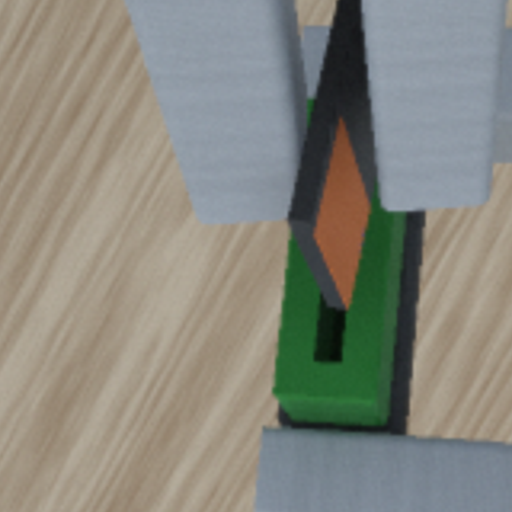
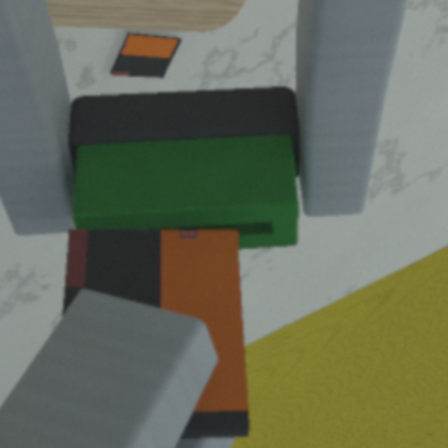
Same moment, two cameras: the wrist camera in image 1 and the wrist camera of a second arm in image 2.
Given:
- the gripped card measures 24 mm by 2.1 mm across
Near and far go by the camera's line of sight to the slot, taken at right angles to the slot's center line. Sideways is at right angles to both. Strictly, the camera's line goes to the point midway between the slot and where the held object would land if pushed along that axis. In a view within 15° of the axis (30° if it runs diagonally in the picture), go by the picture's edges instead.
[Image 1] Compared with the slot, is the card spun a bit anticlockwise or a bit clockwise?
clockwise

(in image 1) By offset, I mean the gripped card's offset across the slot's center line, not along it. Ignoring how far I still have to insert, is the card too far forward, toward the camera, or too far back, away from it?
It's too far back.

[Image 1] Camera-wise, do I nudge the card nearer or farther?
nearer

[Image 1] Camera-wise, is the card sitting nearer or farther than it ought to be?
farther

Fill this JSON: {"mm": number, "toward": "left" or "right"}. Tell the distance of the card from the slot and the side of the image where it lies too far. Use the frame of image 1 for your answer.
{"mm": 3.9, "toward": "right"}

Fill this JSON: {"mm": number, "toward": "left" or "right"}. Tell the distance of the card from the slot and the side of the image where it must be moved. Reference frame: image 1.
{"mm": 3.9, "toward": "left"}

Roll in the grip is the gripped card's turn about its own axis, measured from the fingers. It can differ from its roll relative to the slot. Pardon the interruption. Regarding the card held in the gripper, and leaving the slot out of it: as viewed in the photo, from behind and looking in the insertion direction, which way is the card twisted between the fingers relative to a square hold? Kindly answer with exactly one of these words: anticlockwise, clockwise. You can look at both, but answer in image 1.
clockwise

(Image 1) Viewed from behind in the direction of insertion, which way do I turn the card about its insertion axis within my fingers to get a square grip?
Anticlockwise
